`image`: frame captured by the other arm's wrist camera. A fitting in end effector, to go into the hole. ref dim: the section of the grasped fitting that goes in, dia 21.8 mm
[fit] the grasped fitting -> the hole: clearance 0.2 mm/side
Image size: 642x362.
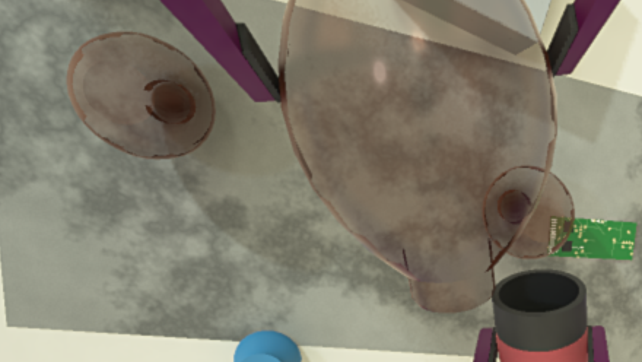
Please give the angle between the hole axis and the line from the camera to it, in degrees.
60 degrees
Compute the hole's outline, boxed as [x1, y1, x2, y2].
[498, 272, 579, 312]
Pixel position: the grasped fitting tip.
(454, 292)
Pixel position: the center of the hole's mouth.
(539, 291)
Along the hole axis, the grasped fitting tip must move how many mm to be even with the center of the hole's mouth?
3 mm
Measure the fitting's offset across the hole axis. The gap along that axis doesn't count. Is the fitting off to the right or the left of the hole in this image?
The left
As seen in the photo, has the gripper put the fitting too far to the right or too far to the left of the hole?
It has put it too far to the left.
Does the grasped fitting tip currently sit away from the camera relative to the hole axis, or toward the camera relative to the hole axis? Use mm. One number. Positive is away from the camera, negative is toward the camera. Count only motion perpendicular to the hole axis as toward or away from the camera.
-1
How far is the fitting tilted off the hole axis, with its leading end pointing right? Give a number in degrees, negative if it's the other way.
-1
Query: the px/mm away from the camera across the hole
1.8
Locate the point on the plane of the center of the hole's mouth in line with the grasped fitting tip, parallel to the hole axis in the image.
(456, 302)
